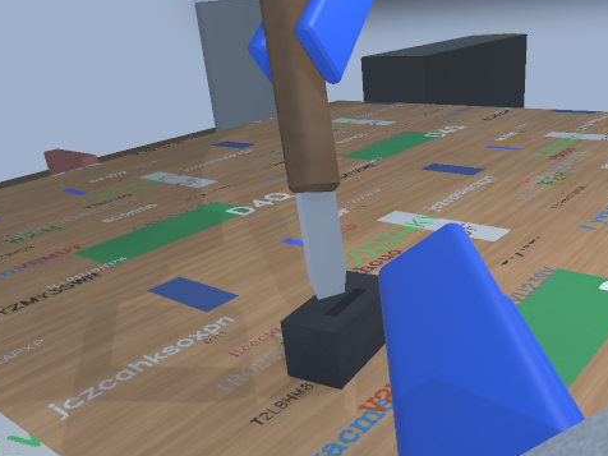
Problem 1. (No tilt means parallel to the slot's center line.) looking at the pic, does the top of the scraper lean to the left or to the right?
left
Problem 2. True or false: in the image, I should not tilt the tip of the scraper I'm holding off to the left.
False
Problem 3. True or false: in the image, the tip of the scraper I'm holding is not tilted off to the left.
True
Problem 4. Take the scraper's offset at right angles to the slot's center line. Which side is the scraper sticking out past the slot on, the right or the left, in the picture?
left
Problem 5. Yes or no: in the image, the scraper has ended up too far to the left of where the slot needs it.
Yes
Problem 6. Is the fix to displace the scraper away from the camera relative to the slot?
Yes
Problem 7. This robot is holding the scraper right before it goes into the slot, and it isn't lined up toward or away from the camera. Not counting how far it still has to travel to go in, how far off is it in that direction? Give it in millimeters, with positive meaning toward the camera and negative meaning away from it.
+8.8 mm
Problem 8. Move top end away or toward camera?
toward
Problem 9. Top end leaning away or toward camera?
away
